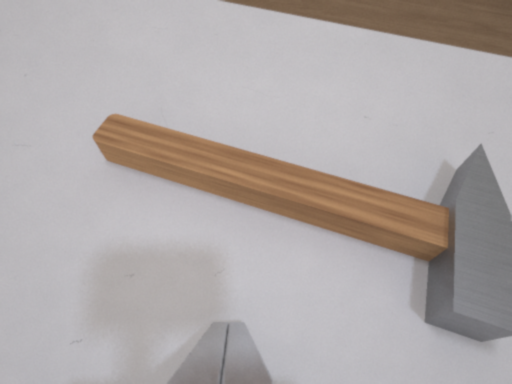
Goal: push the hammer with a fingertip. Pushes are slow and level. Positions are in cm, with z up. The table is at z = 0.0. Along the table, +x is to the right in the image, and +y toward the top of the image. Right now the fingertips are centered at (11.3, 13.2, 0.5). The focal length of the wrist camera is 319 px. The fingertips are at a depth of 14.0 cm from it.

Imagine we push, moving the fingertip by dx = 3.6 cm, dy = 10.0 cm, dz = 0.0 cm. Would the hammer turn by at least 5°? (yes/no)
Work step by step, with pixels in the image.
The push goes from (228, 327) to (295, 149).
In the image, it goes mostly up.
The center of mass is at (440, 238). Projected to the push's height, it's at (433, 243).
The push's line passes left of the center of mass.
Pushing up, left of the center of mass, turns it clockwise.
Answer: yes
